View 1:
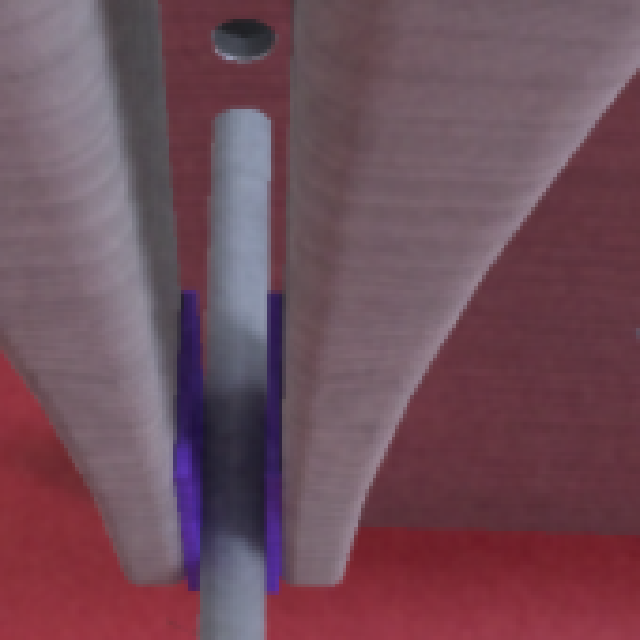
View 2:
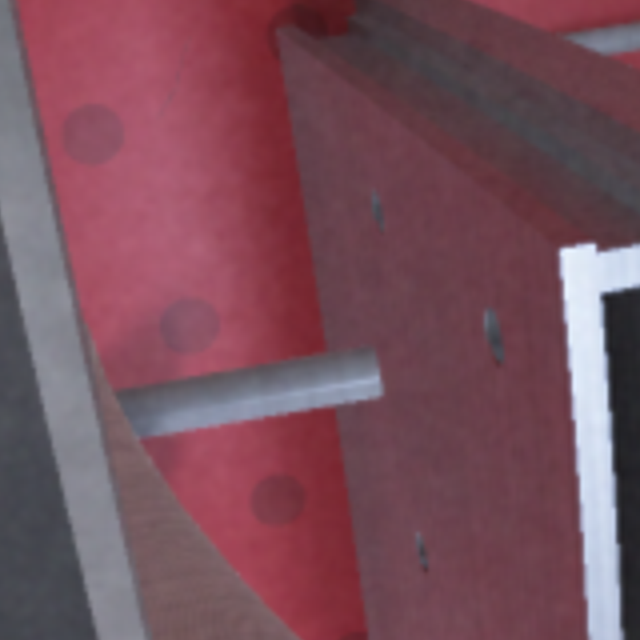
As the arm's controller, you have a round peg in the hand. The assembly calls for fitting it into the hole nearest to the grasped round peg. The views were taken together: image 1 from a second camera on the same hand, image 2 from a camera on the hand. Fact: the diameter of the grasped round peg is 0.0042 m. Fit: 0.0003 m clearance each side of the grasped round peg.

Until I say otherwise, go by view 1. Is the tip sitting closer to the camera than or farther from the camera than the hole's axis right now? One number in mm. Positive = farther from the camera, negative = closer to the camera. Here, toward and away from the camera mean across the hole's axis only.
-1.7
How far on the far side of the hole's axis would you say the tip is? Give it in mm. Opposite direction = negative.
-1.7
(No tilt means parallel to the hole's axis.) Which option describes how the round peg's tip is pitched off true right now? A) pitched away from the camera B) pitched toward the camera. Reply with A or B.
B
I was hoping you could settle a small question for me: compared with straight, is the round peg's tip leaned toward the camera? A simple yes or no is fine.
Yes
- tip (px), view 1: (241, 124)
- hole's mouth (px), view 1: (243, 40)
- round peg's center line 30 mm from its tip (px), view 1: (233, 500)
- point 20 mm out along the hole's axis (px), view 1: (237, 241)
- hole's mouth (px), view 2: (493, 336)
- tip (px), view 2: (376, 370)
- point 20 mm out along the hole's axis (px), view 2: (257, 385)
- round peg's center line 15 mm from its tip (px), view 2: (192, 402)
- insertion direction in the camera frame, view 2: [0.98, -0.20, 0.04]
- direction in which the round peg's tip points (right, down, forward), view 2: [0.98, -0.17, -0.03]
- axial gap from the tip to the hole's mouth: 10.4 mm
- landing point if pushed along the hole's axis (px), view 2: (500, 345)
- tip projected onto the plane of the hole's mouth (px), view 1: (244, 25)
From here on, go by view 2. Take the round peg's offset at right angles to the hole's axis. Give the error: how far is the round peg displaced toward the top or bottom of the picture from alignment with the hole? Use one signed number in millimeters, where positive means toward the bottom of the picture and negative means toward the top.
+0.8 mm
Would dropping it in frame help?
No
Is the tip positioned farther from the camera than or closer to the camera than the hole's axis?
closer
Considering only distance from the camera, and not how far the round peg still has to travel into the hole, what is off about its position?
It is too close to the camera
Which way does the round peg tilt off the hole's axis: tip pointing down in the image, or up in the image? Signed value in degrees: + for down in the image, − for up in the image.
1.7
